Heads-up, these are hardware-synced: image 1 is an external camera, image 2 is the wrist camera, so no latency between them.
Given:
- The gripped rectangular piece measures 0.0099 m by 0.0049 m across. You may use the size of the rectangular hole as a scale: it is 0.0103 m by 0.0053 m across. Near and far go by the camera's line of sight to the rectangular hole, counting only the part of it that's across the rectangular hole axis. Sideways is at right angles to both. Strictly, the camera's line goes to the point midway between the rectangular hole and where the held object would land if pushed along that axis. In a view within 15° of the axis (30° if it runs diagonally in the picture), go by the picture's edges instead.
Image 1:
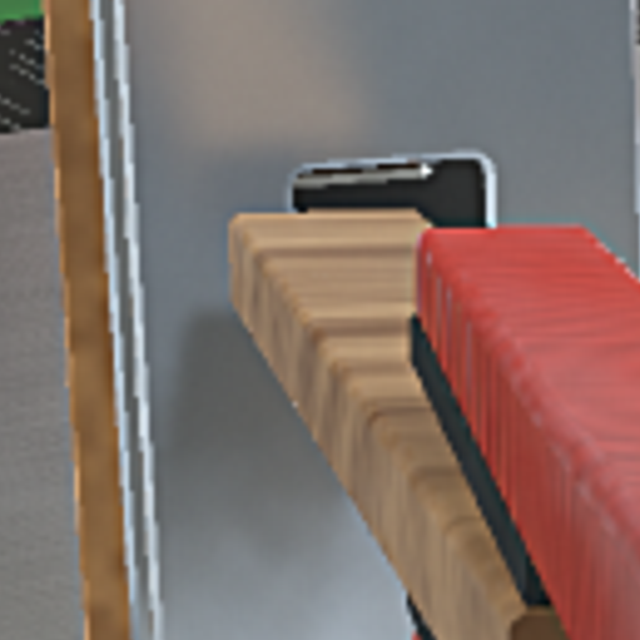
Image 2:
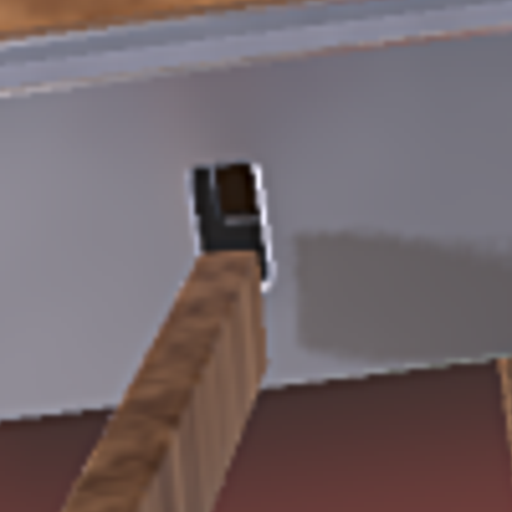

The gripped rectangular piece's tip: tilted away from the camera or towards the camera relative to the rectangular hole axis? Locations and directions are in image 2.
towards
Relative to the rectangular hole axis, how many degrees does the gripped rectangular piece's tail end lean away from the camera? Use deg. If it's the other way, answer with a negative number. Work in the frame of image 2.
2
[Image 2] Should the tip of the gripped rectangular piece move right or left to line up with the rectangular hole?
left
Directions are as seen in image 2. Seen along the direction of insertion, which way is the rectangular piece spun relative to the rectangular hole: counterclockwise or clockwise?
It's spun clockwise.
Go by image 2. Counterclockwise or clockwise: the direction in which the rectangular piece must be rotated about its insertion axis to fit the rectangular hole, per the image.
counterclockwise
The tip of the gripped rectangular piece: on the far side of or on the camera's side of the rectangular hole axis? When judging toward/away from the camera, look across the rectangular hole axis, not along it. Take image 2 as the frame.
far side
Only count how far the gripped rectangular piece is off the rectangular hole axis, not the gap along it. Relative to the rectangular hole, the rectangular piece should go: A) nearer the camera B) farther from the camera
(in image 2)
A
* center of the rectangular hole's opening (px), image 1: [392, 214]
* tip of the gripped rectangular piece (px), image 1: [326, 259]
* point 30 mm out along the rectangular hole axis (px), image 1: [485, 369]
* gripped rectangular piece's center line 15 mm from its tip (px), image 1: [364, 306]
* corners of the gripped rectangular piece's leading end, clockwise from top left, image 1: [228, 213], [422, 209], [423, 304], [229, 309]
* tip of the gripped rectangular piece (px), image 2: [232, 312]
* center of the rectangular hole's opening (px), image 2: [229, 228]
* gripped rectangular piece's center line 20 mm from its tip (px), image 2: [188, 408]
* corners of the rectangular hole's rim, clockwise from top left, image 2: [189, 171], [253, 163], [270, 284], [206, 292]
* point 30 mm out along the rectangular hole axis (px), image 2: [205, 353]
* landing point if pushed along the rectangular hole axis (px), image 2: [238, 281]
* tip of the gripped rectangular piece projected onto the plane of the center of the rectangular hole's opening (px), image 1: [307, 222]
